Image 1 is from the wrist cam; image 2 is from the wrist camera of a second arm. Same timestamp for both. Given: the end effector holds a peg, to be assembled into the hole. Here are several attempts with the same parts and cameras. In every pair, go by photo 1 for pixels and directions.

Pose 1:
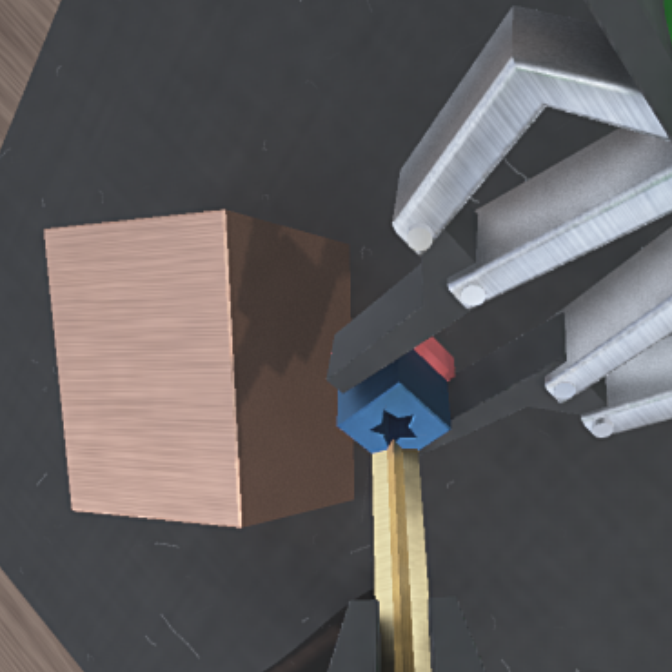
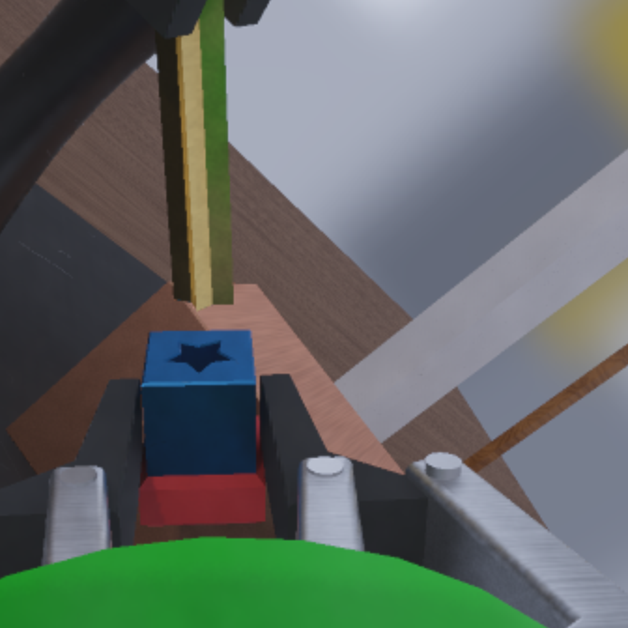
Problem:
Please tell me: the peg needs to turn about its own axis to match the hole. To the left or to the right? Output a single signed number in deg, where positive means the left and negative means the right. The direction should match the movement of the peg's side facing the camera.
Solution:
17

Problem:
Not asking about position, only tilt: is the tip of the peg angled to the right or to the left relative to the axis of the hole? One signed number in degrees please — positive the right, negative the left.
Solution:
-1

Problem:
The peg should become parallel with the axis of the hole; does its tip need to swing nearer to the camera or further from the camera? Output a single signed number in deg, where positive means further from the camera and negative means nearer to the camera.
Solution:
1

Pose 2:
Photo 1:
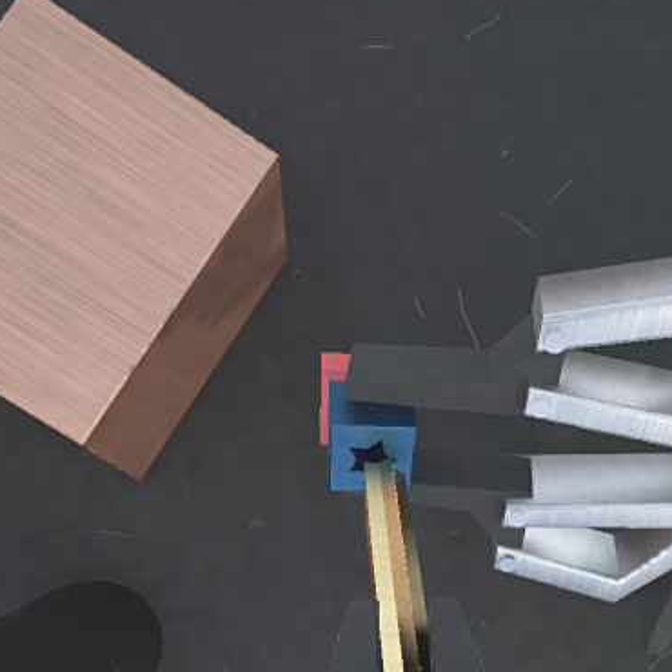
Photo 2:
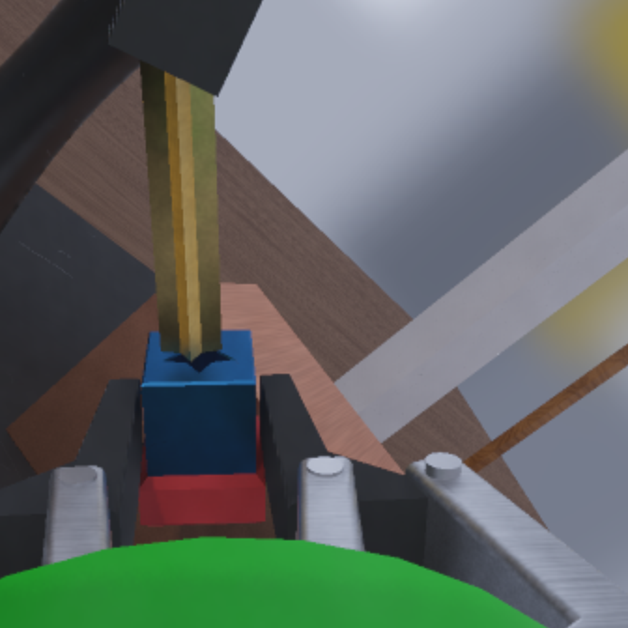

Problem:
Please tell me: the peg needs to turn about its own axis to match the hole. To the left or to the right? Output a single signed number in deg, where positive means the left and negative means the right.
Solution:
1

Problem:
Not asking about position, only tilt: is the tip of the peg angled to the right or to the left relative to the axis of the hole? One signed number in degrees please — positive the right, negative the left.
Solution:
-1

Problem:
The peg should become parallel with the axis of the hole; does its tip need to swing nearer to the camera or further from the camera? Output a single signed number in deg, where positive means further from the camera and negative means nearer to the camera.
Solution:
1
